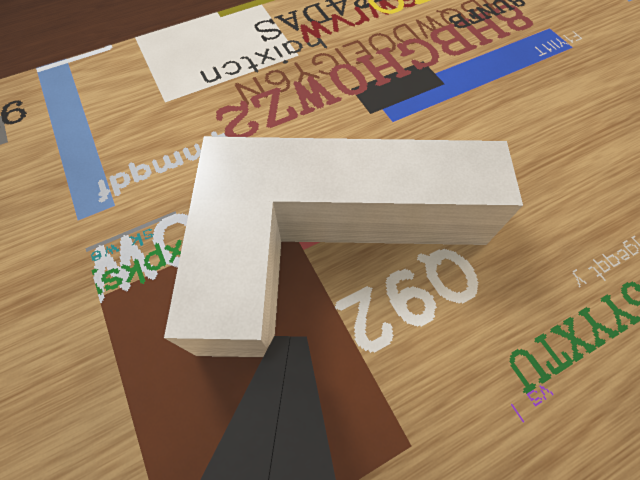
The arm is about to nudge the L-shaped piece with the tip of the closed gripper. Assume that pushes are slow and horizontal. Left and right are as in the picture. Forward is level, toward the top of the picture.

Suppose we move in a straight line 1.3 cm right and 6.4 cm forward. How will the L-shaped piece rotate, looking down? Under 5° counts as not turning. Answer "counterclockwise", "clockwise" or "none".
none

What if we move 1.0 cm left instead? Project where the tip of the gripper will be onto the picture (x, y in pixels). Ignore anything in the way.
[262, 348]

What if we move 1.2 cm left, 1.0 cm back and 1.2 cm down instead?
[257, 382]

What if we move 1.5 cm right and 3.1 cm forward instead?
[334, 261]
